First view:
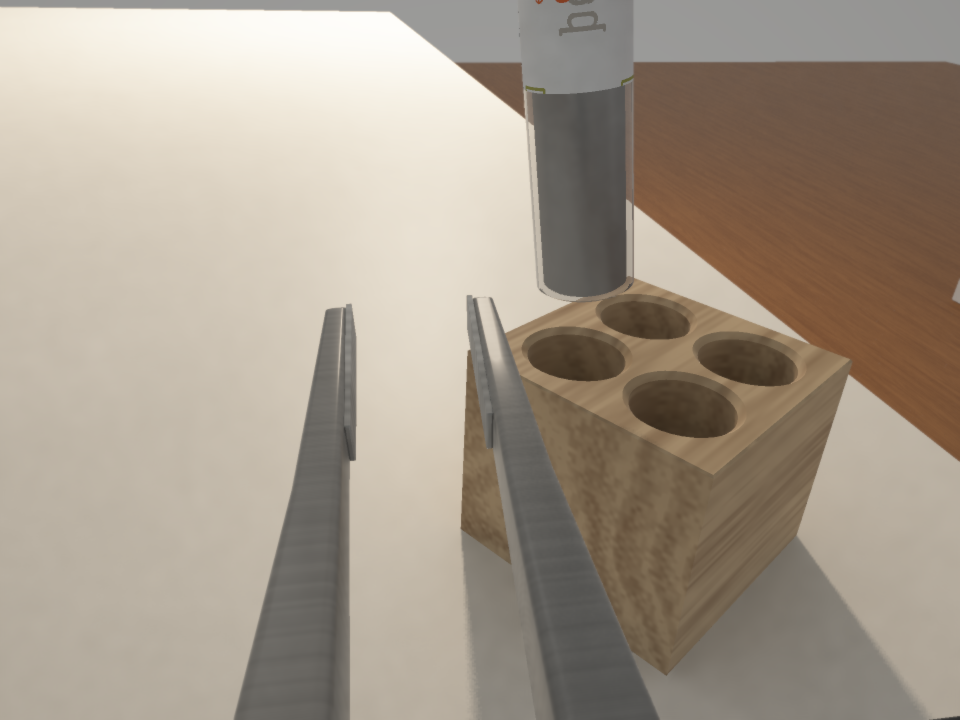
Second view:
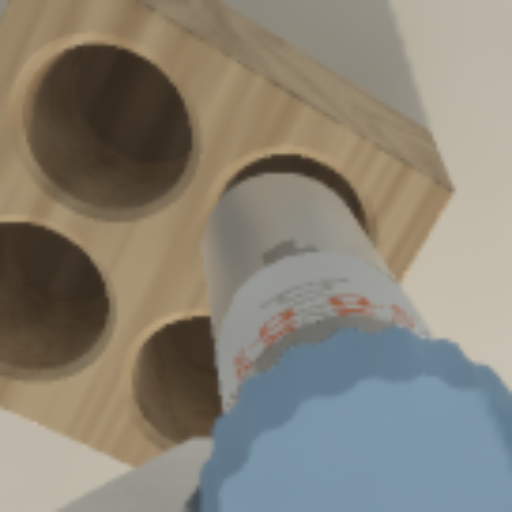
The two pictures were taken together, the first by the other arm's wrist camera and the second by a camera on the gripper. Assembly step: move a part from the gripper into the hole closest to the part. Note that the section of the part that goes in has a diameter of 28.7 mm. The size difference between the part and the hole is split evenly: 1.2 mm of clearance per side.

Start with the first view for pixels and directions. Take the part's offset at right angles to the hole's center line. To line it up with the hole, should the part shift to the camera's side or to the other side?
the other side

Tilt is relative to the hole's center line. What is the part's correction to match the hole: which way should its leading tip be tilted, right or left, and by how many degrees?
Left, 8 degrees
